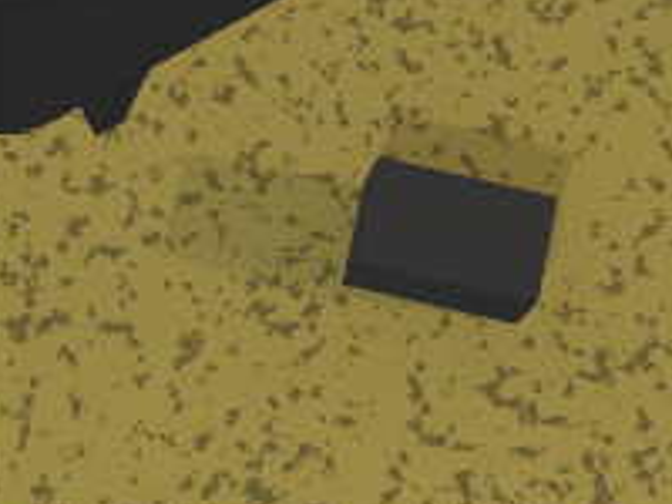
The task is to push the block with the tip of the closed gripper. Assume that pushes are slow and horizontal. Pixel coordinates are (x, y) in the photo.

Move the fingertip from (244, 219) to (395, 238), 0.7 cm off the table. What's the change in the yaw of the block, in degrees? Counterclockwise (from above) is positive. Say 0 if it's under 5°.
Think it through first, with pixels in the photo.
In the photo, it goes mostly right.
The center of mass is at (448, 241). Projected to the push's height, it's at (445, 244).
The push's line passes through the center of mass.
Pushing right, through the center of mass, slides it with almost no turn.
Answer: 0
